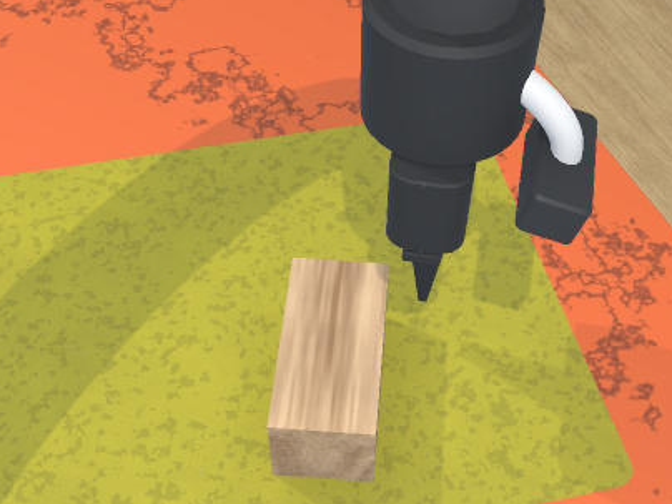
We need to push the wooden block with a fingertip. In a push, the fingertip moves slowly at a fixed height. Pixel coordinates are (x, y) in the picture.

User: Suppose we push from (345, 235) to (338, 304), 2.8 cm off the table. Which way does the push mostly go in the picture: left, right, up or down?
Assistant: down

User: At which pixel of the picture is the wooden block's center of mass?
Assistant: (332, 366)

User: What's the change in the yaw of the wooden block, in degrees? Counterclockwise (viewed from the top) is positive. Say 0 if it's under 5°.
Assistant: 0
